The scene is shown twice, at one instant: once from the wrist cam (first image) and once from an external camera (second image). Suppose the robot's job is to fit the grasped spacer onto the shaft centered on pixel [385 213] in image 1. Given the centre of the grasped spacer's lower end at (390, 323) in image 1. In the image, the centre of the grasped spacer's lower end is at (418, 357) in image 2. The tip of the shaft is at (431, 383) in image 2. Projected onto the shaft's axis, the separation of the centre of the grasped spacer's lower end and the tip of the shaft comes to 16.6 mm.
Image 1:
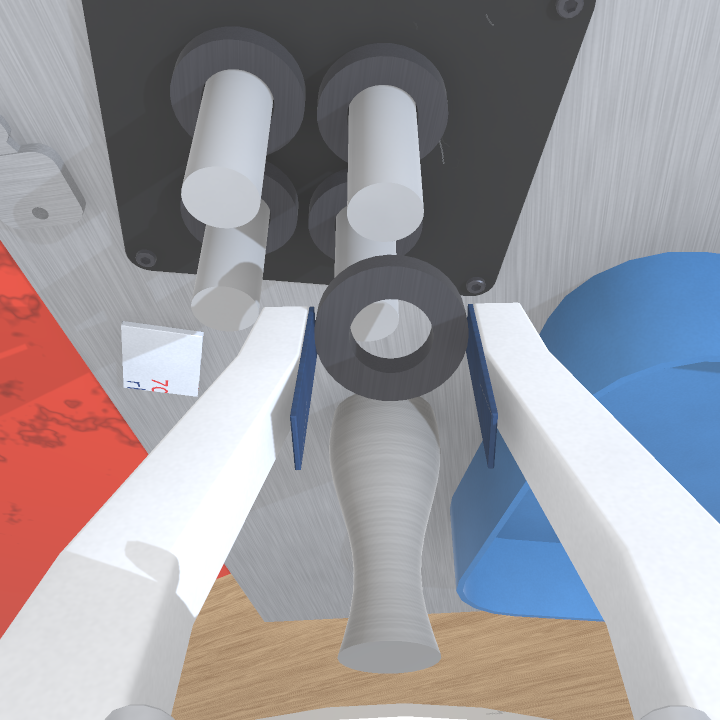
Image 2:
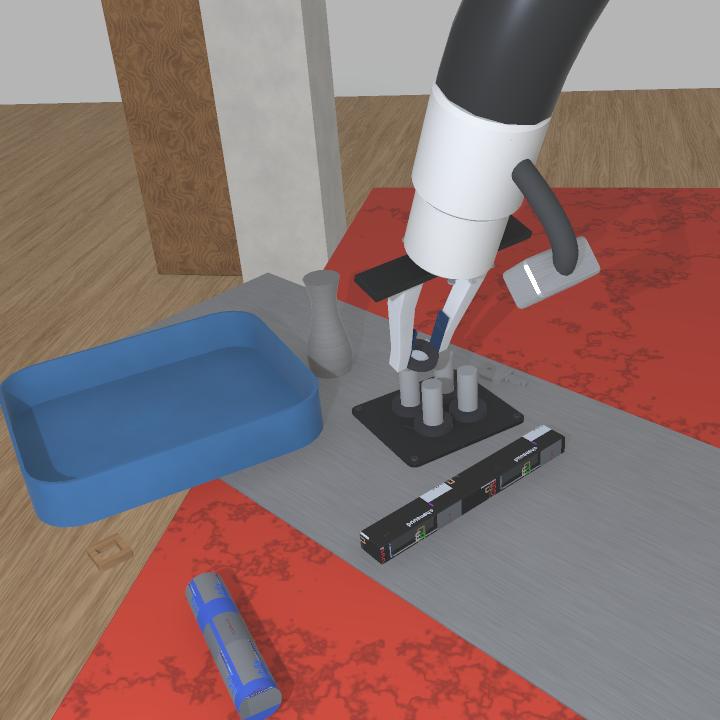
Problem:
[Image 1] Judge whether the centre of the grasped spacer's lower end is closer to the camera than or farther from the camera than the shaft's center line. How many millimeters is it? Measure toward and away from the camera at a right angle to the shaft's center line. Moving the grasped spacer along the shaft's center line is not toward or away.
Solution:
Farther, 13 mm
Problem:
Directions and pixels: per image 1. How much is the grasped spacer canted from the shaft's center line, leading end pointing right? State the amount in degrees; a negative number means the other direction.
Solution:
0.3
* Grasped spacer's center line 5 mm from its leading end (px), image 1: (391, 336)
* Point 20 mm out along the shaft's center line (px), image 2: (430, 359)
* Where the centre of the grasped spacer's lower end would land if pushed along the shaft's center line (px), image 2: (419, 377)
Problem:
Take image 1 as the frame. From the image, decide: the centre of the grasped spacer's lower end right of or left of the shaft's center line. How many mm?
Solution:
0 mm
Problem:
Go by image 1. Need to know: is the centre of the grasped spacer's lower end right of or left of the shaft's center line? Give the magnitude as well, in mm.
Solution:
0 mm
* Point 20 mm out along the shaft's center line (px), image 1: (387, 290)
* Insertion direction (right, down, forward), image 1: [0.00, -0.78, 0.62]
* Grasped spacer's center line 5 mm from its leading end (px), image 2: (419, 353)
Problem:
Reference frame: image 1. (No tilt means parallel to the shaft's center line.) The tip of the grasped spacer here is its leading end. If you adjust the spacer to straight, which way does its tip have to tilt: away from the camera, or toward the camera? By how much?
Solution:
Toward the camera, 20.7 degrees
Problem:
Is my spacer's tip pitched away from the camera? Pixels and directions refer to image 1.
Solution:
Yes.
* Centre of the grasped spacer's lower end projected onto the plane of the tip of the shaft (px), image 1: (388, 261)
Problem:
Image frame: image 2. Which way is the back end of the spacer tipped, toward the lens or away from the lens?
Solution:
Toward the lens
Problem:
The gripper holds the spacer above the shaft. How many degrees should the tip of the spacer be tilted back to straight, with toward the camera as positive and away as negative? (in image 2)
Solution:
+15.7°
